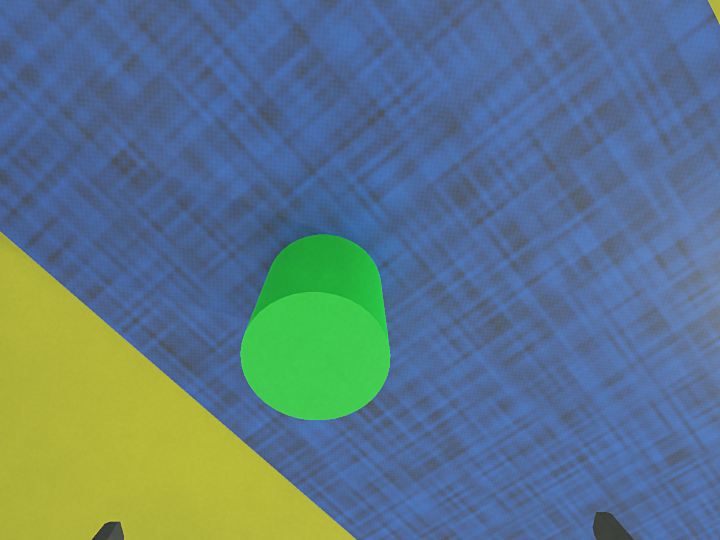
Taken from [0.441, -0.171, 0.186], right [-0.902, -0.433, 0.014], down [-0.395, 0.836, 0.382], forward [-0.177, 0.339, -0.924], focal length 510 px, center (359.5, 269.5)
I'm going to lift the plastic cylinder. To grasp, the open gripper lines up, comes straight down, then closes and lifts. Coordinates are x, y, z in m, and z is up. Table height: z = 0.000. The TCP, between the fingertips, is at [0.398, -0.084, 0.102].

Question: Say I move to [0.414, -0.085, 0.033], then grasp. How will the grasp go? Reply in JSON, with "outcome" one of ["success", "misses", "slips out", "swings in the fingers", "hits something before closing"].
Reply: {"outcome": "success"}
